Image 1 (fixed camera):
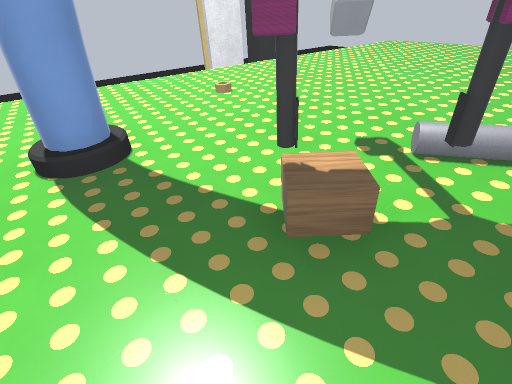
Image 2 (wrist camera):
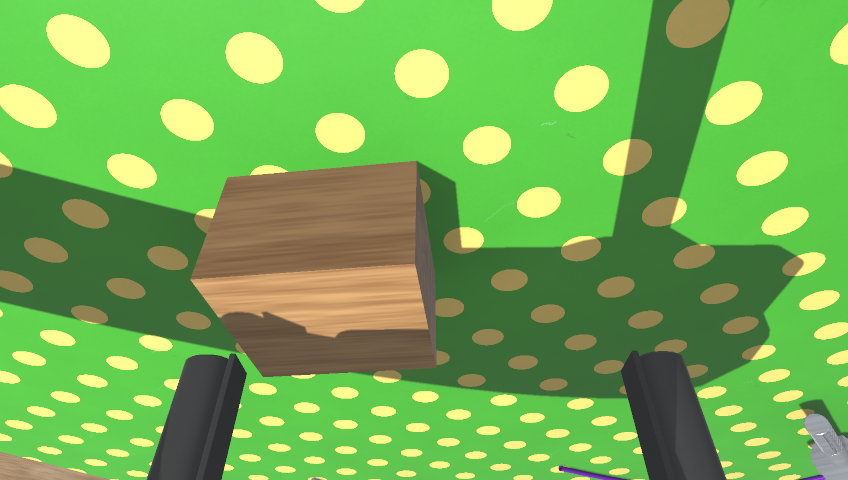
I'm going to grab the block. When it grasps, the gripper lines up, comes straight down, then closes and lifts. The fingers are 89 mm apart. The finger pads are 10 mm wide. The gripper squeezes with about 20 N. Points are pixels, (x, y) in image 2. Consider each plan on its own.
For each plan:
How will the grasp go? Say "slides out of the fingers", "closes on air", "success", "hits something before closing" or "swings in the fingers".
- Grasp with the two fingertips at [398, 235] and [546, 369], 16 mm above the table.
hits something before closing
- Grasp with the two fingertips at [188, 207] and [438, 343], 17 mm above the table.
success
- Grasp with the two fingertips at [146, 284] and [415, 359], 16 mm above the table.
slides out of the fingers
